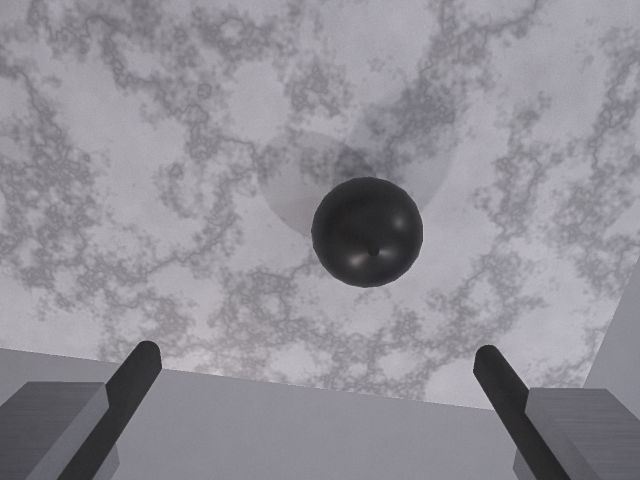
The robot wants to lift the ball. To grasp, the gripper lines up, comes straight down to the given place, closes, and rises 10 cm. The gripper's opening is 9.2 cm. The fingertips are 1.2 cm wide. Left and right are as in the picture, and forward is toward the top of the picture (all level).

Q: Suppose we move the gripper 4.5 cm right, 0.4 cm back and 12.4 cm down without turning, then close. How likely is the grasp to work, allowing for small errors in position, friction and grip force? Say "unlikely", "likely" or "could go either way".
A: could go either way
